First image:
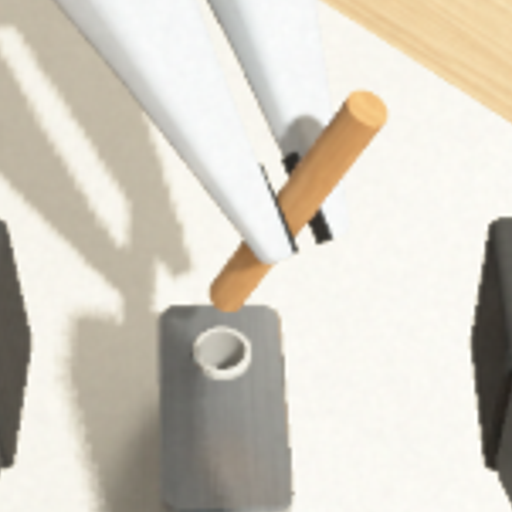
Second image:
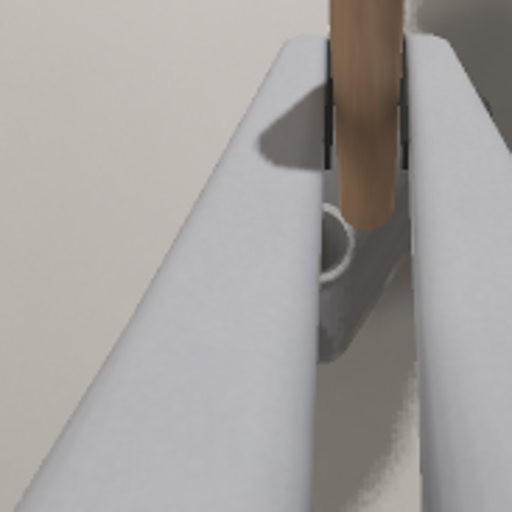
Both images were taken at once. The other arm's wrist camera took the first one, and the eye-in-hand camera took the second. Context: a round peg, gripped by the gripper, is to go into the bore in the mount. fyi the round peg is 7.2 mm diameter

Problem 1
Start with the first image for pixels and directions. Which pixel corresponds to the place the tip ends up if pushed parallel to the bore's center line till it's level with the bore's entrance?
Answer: x=222, y=365

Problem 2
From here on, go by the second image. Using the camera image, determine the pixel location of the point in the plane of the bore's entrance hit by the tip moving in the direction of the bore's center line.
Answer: x=331, y=222

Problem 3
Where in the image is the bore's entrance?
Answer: x=317, y=242

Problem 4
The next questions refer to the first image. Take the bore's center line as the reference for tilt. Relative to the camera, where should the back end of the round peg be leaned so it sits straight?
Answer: Away from the camera

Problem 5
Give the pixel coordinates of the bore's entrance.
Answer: x=222, y=350

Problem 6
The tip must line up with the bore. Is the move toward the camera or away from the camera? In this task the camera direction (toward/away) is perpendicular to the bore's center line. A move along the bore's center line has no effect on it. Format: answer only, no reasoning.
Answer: away

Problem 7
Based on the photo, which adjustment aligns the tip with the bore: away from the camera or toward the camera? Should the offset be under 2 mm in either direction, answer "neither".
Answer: away

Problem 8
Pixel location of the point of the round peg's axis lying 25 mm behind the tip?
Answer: x=279, y=225

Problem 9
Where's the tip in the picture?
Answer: x=225, y=295

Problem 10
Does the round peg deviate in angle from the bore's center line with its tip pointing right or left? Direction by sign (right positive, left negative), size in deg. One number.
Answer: -20

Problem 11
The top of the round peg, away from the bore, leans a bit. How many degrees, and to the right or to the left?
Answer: 20° to the right

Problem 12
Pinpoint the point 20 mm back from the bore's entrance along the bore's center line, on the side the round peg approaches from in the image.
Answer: x=224, y=290

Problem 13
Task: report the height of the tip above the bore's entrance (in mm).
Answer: 23

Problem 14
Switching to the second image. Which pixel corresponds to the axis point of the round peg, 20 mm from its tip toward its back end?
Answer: x=366, y=135

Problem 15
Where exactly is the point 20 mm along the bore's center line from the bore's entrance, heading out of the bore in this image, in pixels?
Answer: x=345, y=229

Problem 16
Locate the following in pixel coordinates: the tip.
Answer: x=366, y=204
